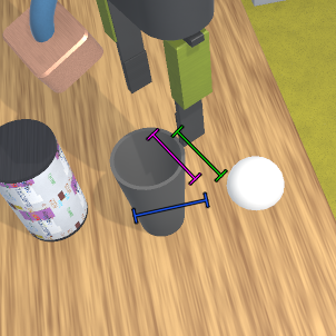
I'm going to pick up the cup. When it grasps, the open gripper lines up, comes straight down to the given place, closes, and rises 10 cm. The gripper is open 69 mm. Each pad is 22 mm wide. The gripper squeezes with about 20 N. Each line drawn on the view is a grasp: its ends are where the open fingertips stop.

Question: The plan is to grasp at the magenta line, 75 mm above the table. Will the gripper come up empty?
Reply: Yes.
